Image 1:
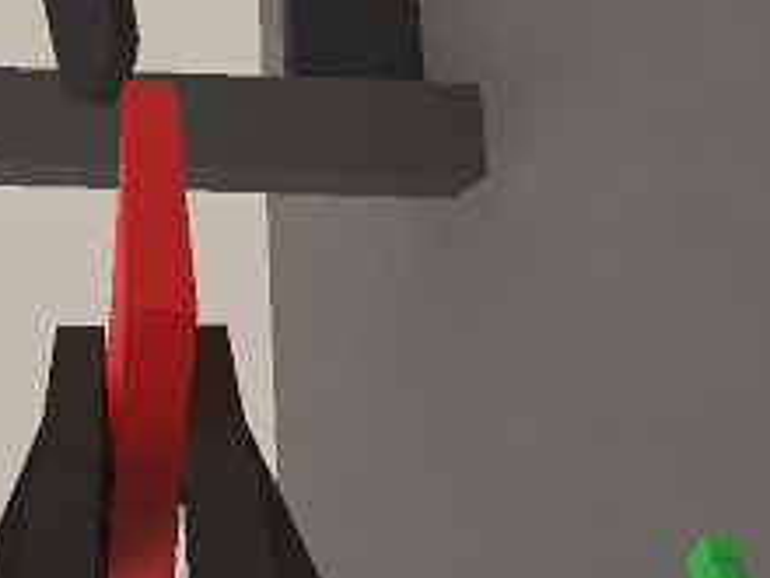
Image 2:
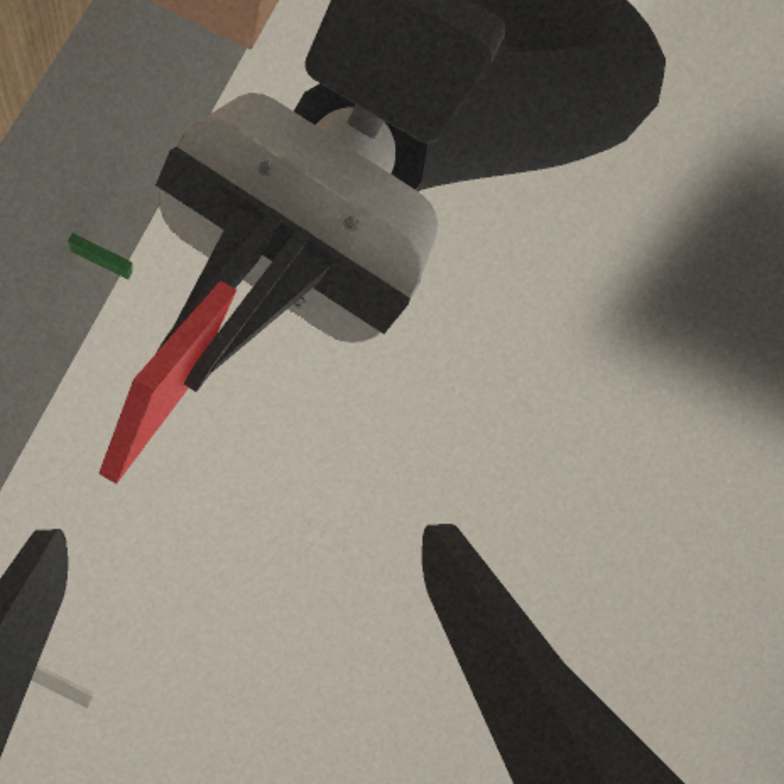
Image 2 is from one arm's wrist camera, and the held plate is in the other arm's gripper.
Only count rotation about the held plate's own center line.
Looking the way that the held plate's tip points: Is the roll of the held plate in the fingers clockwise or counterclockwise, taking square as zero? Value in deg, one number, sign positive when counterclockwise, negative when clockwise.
-5

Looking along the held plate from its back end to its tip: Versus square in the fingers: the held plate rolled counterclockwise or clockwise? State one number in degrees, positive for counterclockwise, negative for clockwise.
-5
